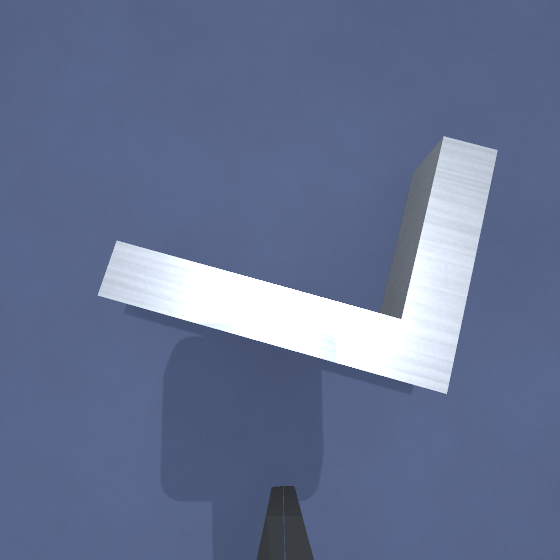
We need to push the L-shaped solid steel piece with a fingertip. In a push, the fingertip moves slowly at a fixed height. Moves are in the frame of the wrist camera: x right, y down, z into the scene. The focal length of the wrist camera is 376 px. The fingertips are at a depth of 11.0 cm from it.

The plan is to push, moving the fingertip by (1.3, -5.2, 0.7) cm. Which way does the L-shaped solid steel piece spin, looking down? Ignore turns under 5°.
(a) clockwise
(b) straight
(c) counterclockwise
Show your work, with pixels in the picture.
The push goes from (283, 491) to (323, 311).
In the picture, it goes mostly up.
The center of mass is at (334, 289). Projected to the push's height, it's at (331, 292).
The push's line passes through the center of mass.
Pushing up, through the center of mass, slides it with almost no turn.
Answer: b
